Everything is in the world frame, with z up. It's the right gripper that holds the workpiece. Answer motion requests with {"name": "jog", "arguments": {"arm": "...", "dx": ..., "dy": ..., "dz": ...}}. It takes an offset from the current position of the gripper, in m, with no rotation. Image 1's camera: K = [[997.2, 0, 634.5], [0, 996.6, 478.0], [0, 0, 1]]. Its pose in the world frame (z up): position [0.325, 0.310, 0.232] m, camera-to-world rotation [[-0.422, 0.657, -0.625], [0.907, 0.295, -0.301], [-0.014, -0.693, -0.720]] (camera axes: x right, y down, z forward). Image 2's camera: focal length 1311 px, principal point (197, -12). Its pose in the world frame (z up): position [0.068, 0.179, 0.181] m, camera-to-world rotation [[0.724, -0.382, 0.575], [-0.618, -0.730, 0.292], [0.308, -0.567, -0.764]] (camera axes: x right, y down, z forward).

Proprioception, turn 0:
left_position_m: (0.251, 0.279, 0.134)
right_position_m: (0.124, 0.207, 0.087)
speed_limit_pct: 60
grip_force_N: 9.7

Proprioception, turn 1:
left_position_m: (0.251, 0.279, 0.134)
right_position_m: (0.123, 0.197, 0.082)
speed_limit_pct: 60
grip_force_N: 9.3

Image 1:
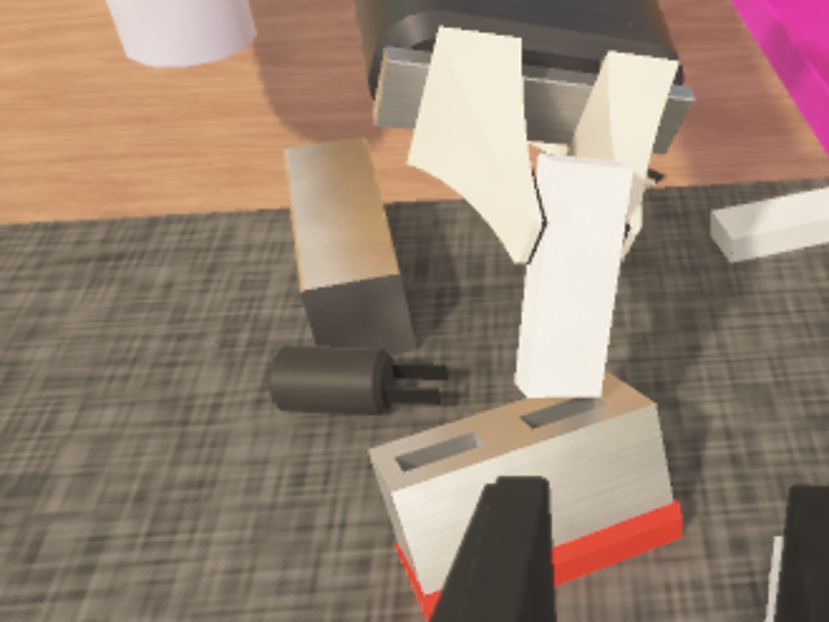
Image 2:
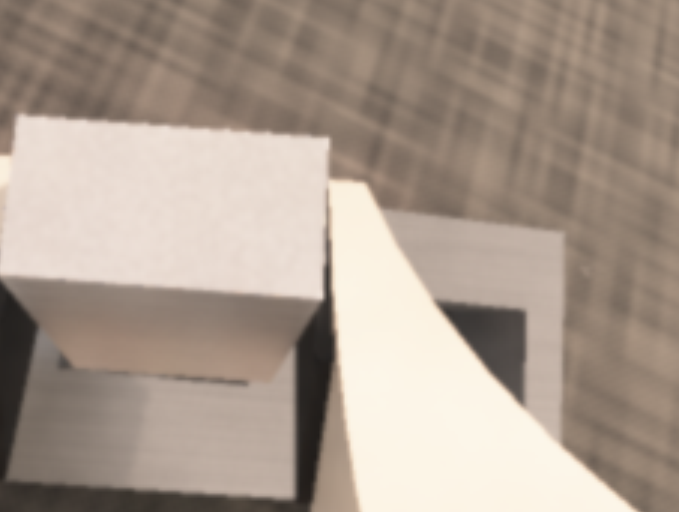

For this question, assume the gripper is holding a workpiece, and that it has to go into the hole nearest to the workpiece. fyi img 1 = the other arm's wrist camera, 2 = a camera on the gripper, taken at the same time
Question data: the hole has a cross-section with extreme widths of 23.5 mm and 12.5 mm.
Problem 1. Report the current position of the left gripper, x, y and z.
(0.251, 0.279, 0.134)
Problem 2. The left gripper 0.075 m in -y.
{"name": "jog", "arguments": {"arm": "left", "dx": 0.000, "dy": -0.075, "dz": 0.000}}
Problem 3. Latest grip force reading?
9.3 N
